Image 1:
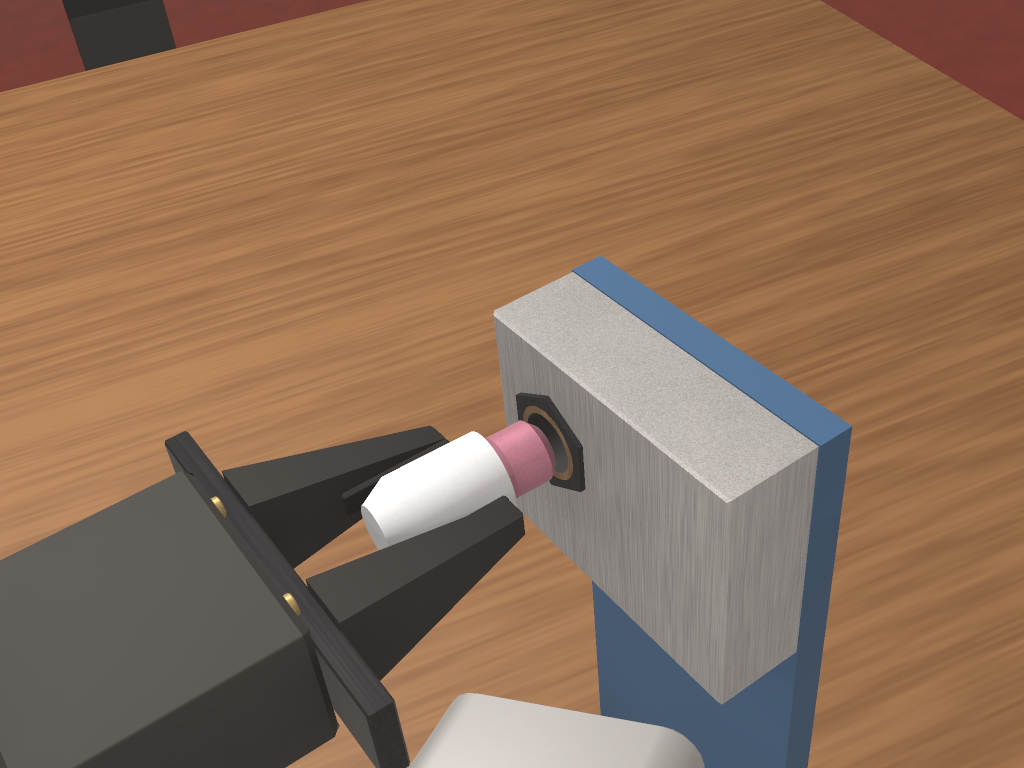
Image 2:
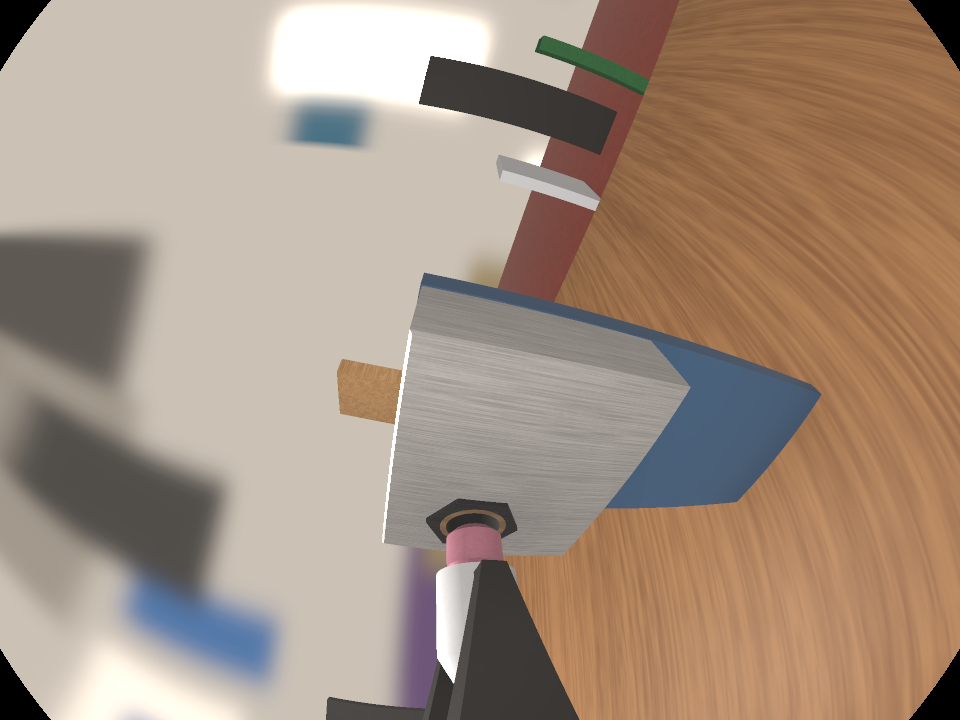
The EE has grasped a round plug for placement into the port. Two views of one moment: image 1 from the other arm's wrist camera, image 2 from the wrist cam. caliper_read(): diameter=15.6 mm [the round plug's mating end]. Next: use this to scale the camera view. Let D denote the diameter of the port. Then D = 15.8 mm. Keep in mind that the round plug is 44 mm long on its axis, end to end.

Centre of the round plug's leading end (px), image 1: [542, 446]
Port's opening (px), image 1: [547, 443]
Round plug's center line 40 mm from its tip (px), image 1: [392, 525]
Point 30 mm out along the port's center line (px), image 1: [440, 502]
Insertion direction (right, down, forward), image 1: [0.81, -0.43, 0.39]
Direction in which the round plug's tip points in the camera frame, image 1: [0.84, -0.42, 0.34]
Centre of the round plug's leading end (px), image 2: [473, 531]
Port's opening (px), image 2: [472, 527]
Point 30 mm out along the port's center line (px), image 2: [477, 624]
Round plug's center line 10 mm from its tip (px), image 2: [475, 562]
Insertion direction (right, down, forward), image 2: [-0.05, -0.53, 0.85]
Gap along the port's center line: 2 mm
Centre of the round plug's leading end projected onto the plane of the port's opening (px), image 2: [473, 527]
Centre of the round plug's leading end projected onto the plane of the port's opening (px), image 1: [547, 443]

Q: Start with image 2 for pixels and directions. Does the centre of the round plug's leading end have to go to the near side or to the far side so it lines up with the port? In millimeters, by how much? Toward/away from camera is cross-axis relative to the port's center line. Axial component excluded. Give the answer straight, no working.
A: 0 mm

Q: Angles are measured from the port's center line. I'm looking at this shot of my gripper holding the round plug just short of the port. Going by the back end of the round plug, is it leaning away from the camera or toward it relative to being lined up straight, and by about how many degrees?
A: Away from the camera, 3°

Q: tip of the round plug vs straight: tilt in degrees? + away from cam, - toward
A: -3°

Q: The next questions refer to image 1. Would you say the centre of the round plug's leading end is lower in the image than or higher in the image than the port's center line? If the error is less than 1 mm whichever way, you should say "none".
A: none
